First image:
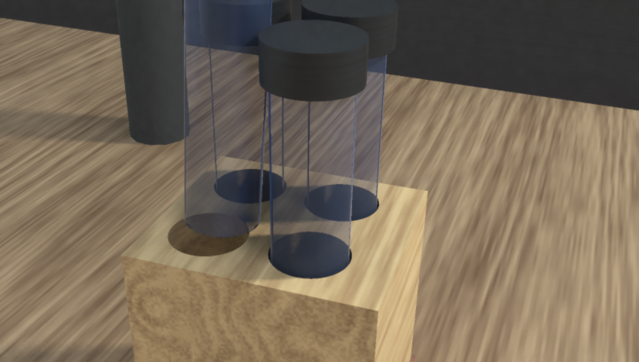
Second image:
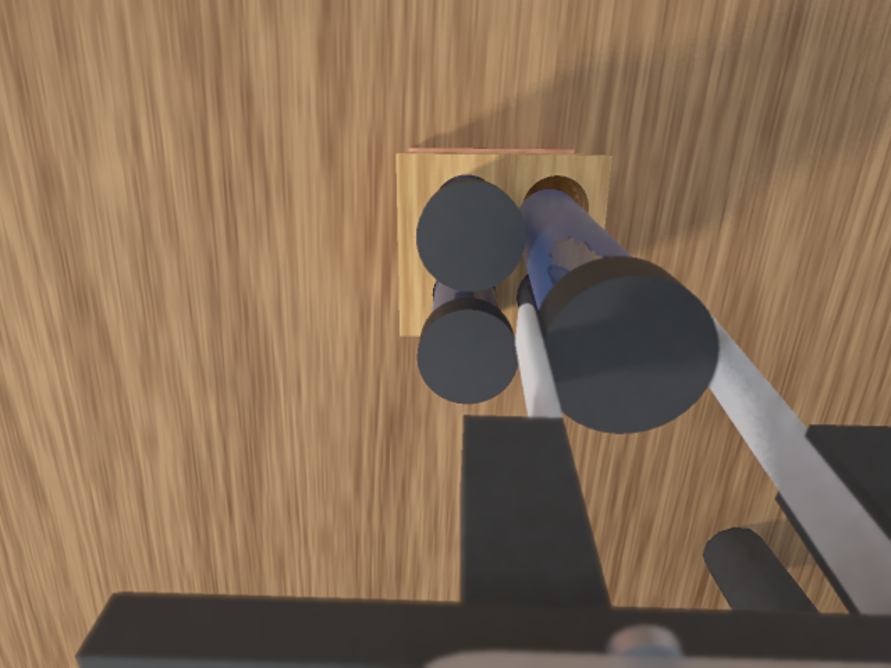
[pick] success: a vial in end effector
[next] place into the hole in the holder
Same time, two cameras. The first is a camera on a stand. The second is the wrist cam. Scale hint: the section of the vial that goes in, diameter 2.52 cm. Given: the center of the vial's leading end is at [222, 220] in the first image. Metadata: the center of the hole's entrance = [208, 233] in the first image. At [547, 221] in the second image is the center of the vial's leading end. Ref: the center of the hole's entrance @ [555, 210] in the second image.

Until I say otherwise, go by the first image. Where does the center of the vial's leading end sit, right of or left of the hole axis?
Right

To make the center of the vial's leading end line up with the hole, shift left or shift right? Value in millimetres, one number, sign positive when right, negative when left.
-5

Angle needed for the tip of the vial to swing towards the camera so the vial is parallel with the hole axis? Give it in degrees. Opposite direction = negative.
-1.5

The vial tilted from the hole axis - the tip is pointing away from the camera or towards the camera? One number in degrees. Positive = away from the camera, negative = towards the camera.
-1.5

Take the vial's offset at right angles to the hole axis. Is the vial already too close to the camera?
No

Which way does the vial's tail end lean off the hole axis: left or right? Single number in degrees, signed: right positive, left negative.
+3.8
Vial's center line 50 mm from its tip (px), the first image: [226, 76]
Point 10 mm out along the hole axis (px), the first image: [207, 207]
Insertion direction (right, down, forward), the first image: [-0.02, 0.88, 0.48]
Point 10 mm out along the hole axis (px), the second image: [559, 213]
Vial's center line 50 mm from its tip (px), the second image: [565, 251]
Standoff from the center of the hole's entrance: 4 mm
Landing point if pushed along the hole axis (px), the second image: [546, 220]
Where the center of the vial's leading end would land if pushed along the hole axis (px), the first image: [222, 229]

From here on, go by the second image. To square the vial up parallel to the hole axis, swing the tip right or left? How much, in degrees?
Left, 2.8°

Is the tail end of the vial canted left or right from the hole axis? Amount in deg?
Left, 2.8°
